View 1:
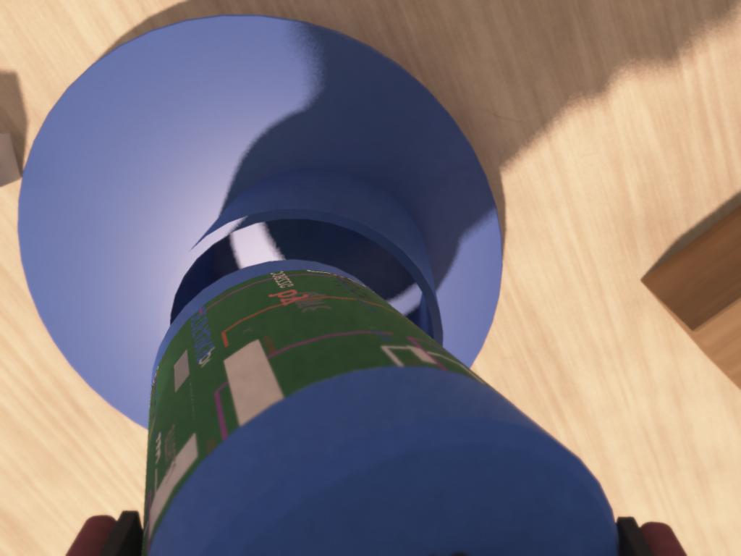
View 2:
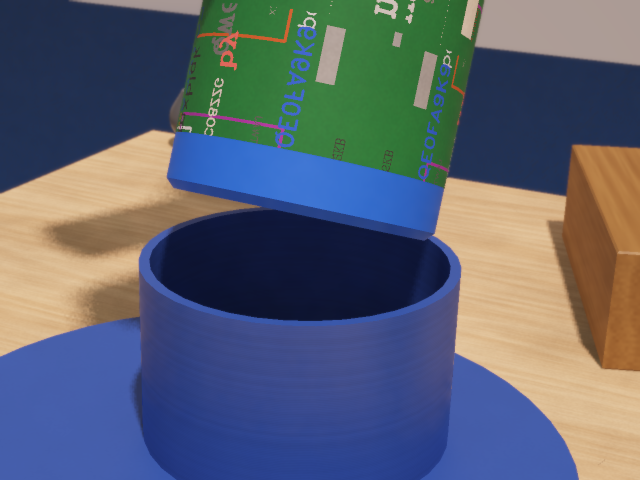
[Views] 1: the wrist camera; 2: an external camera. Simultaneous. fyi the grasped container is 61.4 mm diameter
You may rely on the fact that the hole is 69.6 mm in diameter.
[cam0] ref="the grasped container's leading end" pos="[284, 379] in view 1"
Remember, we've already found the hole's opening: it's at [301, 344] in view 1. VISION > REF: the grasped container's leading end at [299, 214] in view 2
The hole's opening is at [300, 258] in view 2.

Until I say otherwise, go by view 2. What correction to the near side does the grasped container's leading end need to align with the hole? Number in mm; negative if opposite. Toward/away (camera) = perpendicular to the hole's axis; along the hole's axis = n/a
-3.9
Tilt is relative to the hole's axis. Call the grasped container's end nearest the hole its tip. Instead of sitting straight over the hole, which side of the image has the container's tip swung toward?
Left
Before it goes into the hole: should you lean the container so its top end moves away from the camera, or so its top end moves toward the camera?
toward
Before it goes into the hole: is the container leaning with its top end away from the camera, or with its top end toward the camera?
away
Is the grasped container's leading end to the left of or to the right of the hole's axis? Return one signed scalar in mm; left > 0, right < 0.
0.6
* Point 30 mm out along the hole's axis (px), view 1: [284, 415]
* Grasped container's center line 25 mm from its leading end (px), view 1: [307, 429]
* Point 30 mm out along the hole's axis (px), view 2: [303, 133]
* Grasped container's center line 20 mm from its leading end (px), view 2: [317, 127]
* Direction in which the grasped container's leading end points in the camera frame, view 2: [-0.21, 0.98, 0.02]
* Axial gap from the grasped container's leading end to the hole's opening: 12.2 mm
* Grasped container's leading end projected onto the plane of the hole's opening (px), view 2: [297, 264]
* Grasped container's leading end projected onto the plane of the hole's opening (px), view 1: [291, 353]
